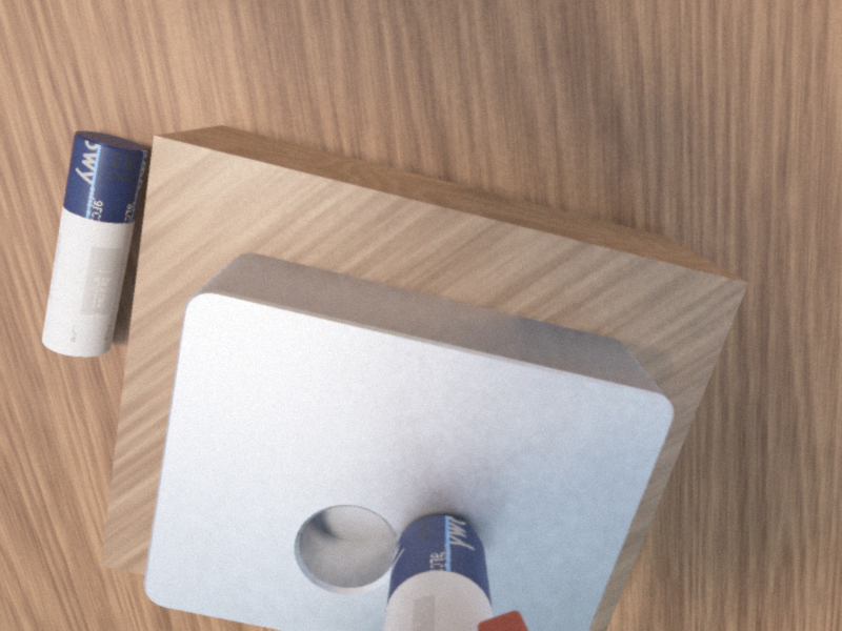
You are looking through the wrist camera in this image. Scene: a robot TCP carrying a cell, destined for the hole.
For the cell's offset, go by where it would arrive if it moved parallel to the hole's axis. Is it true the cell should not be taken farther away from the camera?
No

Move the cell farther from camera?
Yes

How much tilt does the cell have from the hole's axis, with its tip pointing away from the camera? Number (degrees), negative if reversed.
7.7

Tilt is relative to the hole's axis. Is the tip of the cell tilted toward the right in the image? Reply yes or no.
yes

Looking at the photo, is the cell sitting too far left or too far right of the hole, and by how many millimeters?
Too far right, 21.2 mm

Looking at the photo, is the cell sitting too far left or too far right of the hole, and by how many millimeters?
Too far right, 21.2 mm

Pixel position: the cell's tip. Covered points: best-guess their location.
[439, 557]

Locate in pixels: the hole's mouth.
[347, 550]

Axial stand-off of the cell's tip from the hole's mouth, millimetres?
2.4 mm

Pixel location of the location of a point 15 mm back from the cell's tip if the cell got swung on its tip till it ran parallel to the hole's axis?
[440, 604]

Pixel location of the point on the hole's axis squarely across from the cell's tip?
[346, 557]

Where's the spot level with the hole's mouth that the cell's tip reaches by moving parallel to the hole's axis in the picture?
[438, 550]
